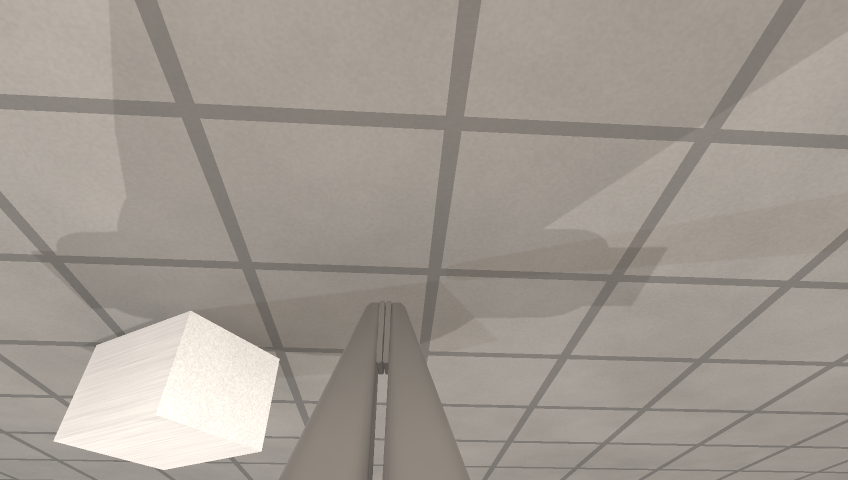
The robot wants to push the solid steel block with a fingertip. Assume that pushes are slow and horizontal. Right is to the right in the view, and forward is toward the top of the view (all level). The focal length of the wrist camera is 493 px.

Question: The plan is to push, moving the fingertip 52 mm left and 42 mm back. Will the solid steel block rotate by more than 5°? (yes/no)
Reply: yes

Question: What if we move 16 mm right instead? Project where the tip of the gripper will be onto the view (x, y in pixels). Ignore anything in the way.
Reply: (453, 308)
